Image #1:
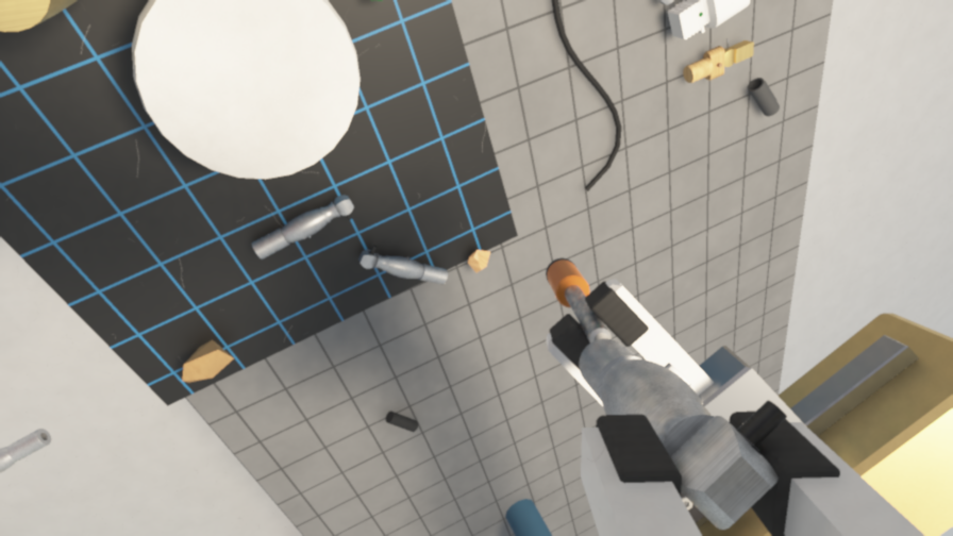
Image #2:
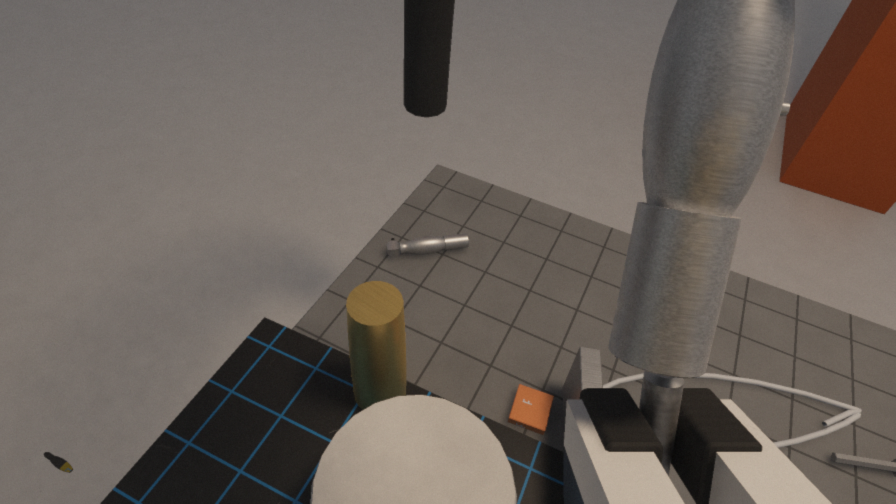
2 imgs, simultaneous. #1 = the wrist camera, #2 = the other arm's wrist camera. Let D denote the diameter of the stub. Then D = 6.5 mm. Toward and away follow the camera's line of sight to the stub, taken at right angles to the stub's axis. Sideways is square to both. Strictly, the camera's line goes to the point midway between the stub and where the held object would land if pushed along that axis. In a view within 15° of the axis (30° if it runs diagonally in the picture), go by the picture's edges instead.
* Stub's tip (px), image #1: [601, 339]
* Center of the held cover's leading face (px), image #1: [604, 364]
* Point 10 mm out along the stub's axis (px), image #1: [609, 353]
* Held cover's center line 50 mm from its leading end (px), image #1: [663, 419]
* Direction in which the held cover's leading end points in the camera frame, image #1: [0.00, -0.04, 1.00]
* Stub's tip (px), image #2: [664, 371]
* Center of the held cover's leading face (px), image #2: [655, 359]
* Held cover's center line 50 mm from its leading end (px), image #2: [727, 30]
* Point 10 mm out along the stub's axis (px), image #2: [672, 318]
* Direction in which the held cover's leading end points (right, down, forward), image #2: [-0.14, 0.98, 0.17]
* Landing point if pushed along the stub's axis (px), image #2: [651, 385]
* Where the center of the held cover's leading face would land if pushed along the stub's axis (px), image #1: [600, 357]

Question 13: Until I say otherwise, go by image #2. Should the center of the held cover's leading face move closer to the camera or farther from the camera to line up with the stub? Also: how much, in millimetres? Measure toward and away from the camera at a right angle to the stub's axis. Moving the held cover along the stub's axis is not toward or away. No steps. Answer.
Farther, 5.2 mm

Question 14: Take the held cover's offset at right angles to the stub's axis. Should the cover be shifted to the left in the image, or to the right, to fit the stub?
It should be shifted to the right.

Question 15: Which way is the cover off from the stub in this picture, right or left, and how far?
Left, 1.7 mm

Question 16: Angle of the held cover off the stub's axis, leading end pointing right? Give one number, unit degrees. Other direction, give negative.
-4

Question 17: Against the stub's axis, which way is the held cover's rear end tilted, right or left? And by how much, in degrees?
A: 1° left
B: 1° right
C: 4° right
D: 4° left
C

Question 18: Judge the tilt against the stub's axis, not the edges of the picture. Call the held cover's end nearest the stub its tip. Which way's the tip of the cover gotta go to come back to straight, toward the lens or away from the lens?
Away

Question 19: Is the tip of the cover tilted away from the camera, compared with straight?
No

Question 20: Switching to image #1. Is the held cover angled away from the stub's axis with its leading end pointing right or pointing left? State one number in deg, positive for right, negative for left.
-6

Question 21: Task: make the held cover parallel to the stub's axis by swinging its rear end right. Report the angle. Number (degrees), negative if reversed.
-6
